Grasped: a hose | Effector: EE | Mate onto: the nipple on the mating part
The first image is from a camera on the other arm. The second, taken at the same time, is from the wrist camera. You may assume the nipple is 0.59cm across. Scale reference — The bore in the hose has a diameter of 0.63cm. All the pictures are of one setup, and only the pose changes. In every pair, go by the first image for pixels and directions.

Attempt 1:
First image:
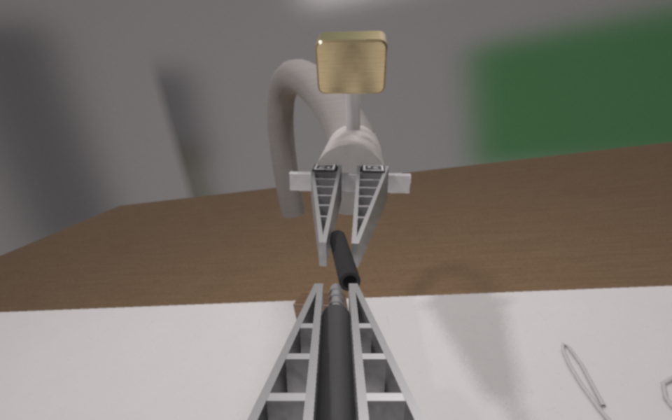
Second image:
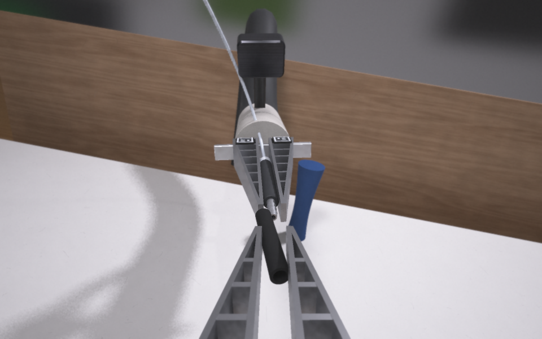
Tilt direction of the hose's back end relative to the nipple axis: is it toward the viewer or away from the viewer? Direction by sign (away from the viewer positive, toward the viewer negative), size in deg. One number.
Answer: 1.7
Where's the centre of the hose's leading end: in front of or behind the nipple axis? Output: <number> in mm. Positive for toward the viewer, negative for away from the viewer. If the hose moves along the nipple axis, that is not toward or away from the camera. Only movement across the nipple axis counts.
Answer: 2
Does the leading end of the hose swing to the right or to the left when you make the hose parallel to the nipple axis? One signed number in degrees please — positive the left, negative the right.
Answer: 6.1

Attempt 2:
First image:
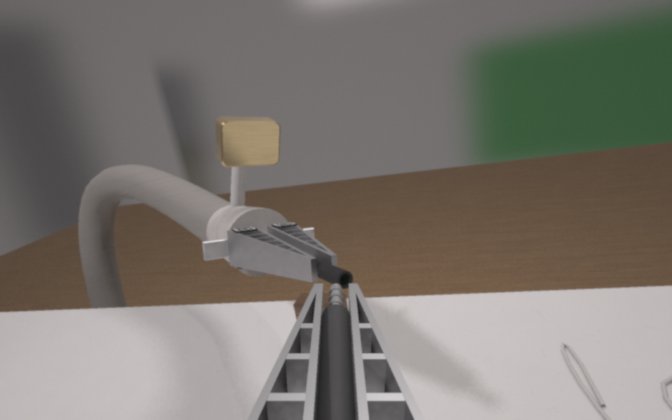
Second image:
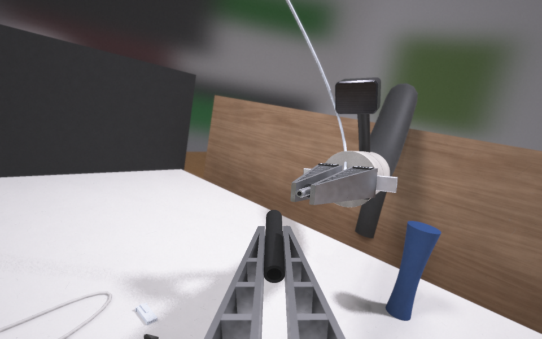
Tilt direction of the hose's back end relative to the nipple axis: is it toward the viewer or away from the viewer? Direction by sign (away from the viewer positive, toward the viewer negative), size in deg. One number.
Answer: 16.7
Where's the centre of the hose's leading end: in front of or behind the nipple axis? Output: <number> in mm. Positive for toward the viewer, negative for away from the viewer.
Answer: -11
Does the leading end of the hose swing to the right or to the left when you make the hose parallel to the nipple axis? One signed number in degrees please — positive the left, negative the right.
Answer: 28.1

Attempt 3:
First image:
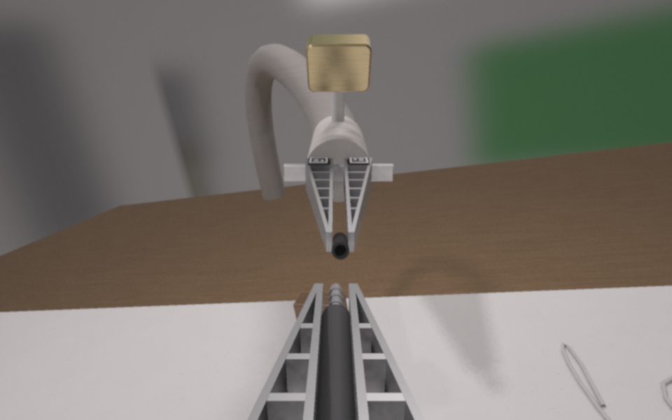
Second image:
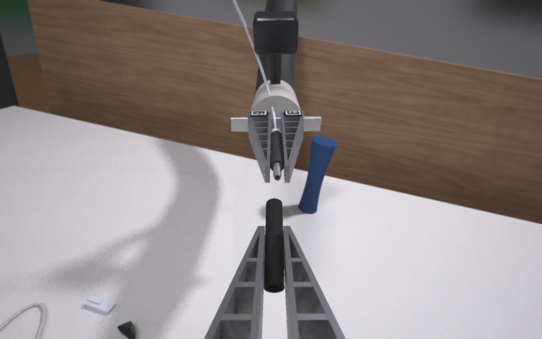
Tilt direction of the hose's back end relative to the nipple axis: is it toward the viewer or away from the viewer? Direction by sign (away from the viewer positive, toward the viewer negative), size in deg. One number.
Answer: 17.7
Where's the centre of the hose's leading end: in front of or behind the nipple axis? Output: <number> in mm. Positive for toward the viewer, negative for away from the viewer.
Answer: 1
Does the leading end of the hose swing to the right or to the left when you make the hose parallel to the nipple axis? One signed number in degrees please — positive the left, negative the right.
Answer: 0.0

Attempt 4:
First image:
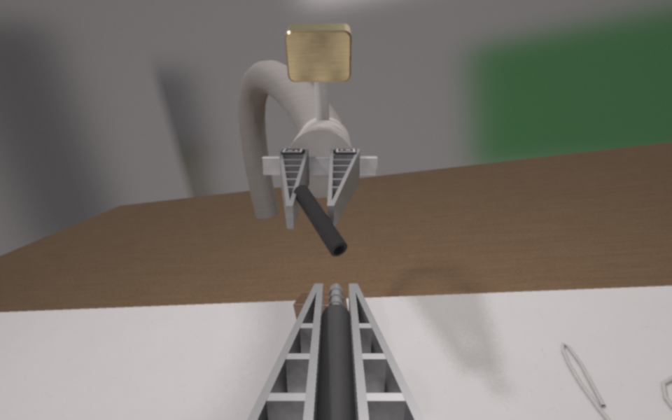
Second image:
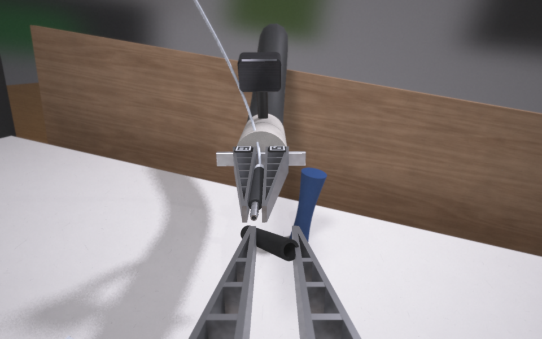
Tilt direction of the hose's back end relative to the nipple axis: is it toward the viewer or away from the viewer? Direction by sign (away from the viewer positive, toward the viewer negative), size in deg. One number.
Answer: -23.7
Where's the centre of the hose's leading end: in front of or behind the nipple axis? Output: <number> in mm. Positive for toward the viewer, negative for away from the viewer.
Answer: 5
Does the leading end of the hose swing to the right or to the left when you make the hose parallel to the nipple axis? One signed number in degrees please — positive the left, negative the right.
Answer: 26.3
